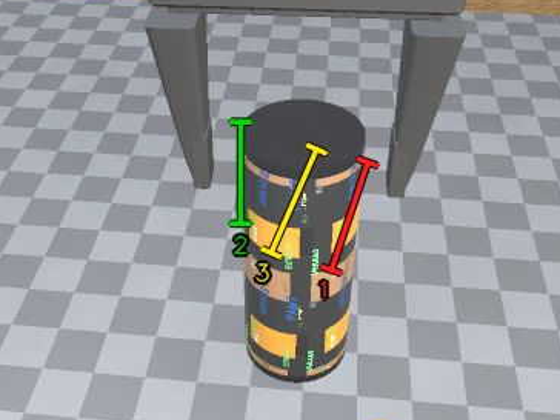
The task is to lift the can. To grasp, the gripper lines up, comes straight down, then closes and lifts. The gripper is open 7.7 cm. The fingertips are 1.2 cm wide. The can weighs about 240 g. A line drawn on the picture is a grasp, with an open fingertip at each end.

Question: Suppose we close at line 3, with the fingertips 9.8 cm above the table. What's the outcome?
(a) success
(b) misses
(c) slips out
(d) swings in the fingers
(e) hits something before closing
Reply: a
